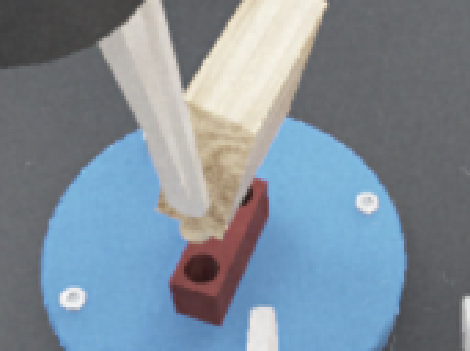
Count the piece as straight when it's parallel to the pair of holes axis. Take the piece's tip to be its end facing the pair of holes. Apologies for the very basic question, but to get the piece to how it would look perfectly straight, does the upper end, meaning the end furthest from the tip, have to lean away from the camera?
No

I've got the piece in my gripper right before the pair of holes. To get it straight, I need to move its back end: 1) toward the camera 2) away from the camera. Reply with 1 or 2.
1

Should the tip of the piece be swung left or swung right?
It should be swung right.

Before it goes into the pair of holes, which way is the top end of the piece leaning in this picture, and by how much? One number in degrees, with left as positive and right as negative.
-15°
